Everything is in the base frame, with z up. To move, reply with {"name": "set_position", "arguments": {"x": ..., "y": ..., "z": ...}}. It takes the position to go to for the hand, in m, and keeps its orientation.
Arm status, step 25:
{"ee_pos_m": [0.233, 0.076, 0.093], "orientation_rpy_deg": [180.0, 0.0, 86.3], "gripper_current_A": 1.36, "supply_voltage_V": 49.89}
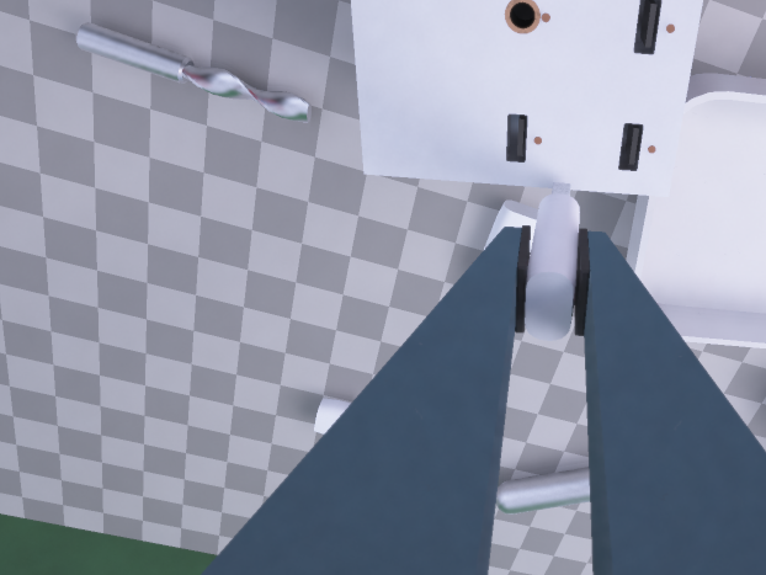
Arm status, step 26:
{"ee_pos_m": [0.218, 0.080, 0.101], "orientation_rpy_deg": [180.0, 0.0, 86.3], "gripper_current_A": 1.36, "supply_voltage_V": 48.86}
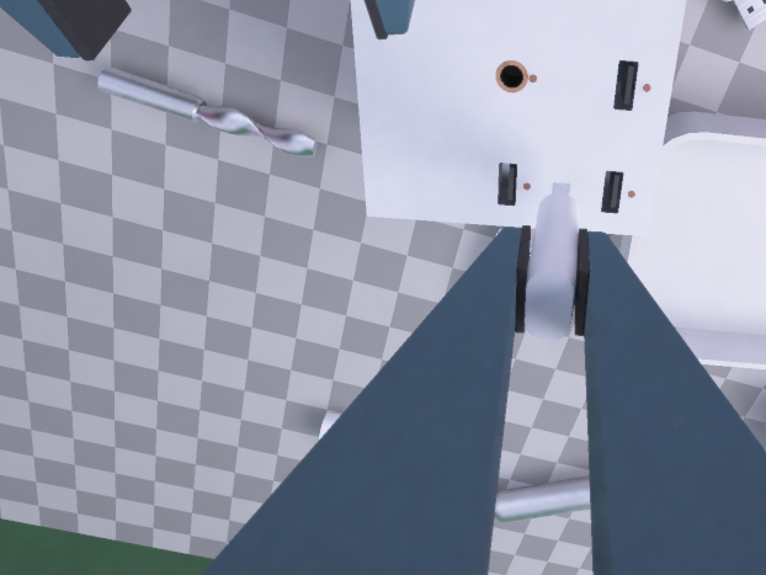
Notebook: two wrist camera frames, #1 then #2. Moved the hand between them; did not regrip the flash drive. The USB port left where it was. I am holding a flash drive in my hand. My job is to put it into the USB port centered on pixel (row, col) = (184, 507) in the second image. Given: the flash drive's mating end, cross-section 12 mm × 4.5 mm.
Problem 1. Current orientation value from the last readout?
[180.0, 0.0, 86.3]
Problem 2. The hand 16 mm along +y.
{"name": "set_position", "arguments": {"x": 0.218, "y": 0.096, "z": 0.101}}
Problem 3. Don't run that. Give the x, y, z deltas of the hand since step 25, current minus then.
[-0.015, 0.004, 0.008]
